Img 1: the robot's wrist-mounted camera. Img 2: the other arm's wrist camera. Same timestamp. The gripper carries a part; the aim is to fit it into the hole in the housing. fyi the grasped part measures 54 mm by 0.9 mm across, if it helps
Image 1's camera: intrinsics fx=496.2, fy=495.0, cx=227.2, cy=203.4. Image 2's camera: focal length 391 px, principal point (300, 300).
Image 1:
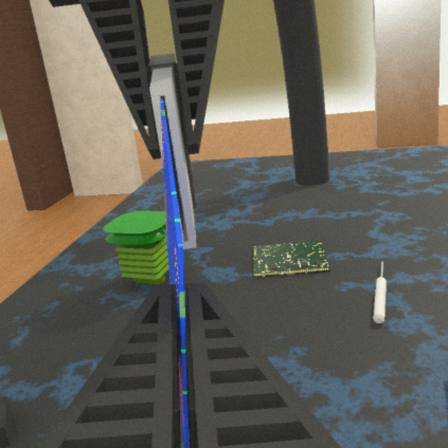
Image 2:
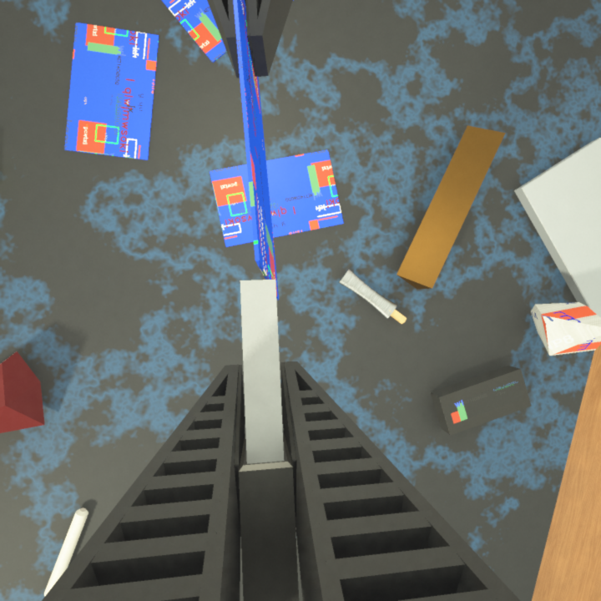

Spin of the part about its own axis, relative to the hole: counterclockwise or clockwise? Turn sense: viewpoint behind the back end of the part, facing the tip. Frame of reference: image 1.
Clockwise

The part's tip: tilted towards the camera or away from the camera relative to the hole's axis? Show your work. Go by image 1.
Tip at (165, 176)
50 mm back along its center line: (173, 259)
If it were straight, that would be at (163, 251)
The difference has a component of 8.3 px away from the camera
At about 3.45 px/mm, that's 8.3 / 3.45 = 2.4 mm
Its back end leans asin(2.4 / 50) = 3° that way, so its tip points towards the camera
Answer: Towards

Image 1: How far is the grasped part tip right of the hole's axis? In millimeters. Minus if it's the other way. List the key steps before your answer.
Tip at (165, 176), hole at (175, 174)
Gap along the axis ≈ 3.0 mm
Pushed straight in, it lands at (165, 173)
Its miss has a component of 9.9 px left
Scale that way ≈ 2.92 px/mm
Offset = 9.9 / 2.92 = 3.4 mm
Answer: -3.4

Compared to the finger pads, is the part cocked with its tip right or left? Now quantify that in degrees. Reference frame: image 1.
Left, 3 deg

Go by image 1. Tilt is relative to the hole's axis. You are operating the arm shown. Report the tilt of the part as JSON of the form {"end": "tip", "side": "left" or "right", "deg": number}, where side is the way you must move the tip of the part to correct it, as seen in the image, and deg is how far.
{"end": "tip", "side": "right", "deg": 3}

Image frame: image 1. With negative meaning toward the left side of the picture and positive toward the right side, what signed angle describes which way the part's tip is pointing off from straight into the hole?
-3°
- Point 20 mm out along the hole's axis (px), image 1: (175, 198)
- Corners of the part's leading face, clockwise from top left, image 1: (160, 102), (163, 102), (169, 240), (166, 240)
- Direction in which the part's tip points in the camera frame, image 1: [-0.15, -0.46, 0.87]
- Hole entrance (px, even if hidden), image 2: (258, 297)
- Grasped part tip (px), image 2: (270, 285)
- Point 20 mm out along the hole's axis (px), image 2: (255, 226)
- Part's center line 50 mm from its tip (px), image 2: (255, 120)
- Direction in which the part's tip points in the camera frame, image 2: [0.10, 0.98, -0.15]
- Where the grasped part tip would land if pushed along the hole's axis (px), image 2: (270, 296)
